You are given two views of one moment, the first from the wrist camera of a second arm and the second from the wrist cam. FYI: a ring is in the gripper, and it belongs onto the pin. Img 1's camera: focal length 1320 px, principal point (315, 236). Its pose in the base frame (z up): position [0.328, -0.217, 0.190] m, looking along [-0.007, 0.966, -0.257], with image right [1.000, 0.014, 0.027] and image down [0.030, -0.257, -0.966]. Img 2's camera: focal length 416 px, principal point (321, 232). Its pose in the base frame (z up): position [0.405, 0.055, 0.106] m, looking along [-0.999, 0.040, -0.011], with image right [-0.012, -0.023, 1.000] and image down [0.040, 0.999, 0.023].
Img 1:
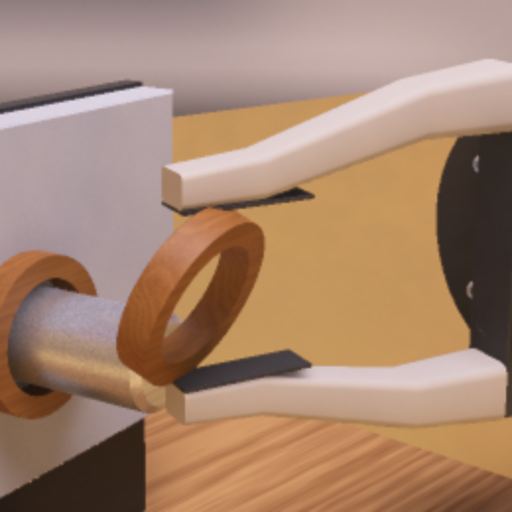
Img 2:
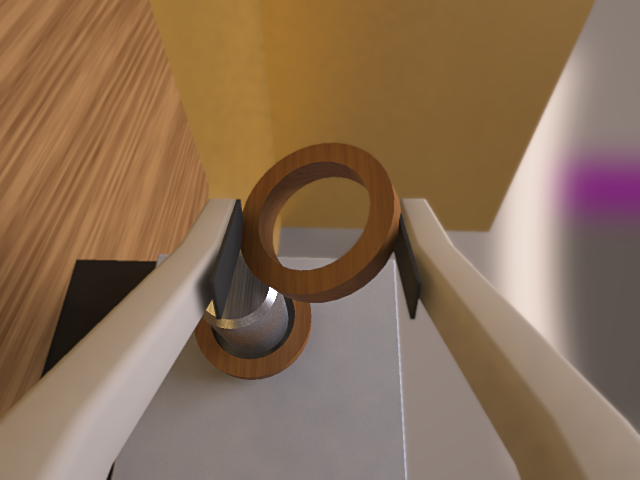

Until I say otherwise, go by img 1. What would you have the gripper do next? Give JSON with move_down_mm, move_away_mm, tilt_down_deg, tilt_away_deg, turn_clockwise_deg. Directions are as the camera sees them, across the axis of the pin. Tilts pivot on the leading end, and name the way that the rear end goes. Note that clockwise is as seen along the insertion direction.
{"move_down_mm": 17.7, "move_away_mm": 20.7, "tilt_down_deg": -20, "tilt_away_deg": -9, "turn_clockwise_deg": 0}
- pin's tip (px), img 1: (167, 364)
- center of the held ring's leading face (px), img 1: (178, 286)
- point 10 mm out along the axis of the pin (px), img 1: (203, 373)
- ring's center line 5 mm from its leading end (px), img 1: (196, 298)
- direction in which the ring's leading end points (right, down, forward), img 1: [-0.81, -0.50, 0.32]
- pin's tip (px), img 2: (233, 283)
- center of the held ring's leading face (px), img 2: (323, 226)
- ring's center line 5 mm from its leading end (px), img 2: (315, 218)
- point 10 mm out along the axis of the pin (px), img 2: (226, 270)
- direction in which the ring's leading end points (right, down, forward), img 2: [0.37, 0.40, 0.83]
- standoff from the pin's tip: 0.0116 m
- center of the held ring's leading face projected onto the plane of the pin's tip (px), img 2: (323, 244)
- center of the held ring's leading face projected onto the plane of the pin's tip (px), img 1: (135, 278)

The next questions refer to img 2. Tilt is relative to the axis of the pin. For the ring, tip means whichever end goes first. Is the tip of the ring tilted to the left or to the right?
The tip is tilted to the right.

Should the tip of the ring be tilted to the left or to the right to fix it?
The tip should be tilted to the left.
